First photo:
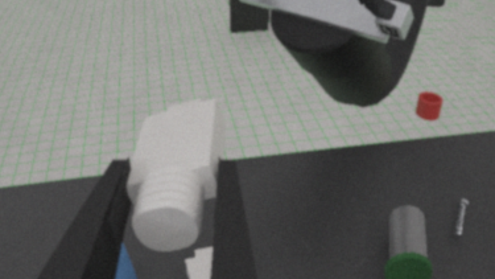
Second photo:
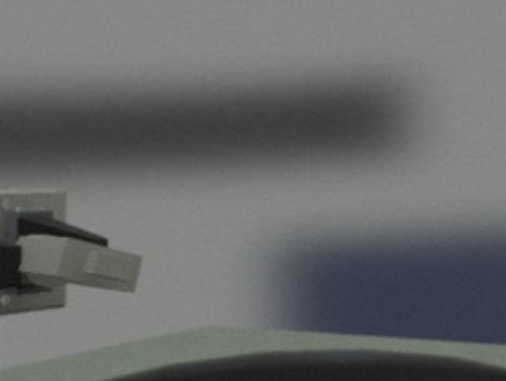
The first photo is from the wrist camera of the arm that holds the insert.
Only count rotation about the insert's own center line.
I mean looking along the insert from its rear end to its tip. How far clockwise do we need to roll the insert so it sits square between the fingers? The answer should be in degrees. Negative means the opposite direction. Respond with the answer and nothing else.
+17
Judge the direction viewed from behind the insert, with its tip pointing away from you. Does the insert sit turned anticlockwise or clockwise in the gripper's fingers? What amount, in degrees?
17° anticlockwise
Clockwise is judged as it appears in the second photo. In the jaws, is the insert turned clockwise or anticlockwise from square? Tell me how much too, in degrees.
17° clockwise
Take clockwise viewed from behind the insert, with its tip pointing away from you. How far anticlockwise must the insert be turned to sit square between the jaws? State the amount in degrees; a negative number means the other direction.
-17
